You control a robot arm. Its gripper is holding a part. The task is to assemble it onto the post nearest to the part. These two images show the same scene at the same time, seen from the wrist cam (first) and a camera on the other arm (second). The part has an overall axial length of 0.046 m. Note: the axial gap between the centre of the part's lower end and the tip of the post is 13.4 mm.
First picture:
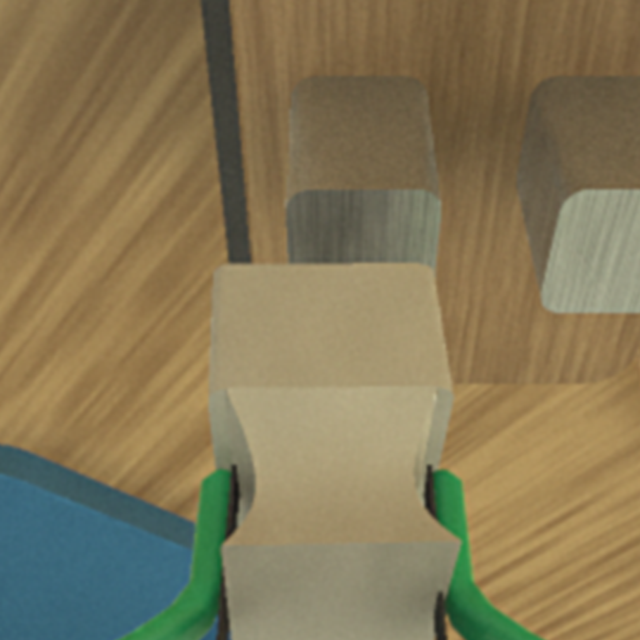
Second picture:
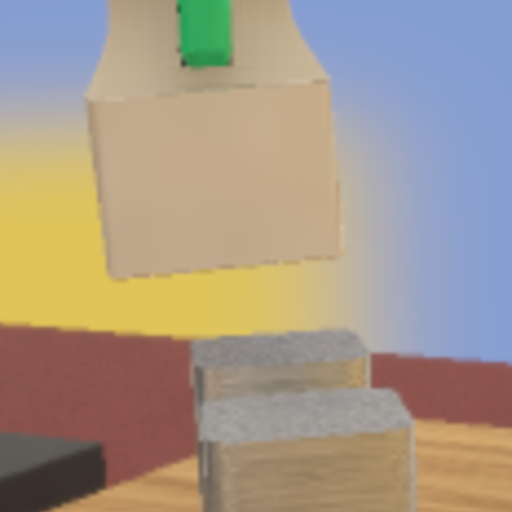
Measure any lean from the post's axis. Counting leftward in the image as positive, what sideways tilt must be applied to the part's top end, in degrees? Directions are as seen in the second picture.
-3°

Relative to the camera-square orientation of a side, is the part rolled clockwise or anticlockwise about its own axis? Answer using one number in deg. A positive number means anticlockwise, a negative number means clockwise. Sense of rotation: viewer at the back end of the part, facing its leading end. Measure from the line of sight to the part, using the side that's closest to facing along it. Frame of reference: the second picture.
0

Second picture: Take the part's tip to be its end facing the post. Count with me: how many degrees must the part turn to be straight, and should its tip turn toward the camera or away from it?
3 degrees, toward the camera.

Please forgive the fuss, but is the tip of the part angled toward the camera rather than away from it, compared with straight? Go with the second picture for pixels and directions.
No

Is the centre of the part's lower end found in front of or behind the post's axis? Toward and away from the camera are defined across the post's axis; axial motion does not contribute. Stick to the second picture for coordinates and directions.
behind

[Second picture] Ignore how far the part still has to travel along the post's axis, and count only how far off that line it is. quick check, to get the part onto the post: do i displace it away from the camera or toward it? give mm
toward the camera, 6 mm

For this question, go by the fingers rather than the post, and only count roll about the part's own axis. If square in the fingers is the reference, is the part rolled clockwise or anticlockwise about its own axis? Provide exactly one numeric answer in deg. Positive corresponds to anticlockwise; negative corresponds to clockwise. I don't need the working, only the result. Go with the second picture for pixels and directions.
-2
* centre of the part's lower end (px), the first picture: x=321, y=342
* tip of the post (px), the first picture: x=362, y=255
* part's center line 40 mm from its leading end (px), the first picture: x=333, y=567
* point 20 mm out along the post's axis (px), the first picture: x=364, y=342
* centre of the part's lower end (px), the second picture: x=226, y=247
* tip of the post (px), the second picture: x=278, y=348
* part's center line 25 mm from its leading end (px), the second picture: x=206, y=68
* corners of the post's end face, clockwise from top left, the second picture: x=189, y=338, x=353, y=327, x=373, y=358, x=194, y=370
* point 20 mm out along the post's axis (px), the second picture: x=270, y=203
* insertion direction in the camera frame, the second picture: [0.02, 0.98, 0.17]
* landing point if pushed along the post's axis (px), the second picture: x=232, y=342
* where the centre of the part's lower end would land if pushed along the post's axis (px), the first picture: x=322, y=285
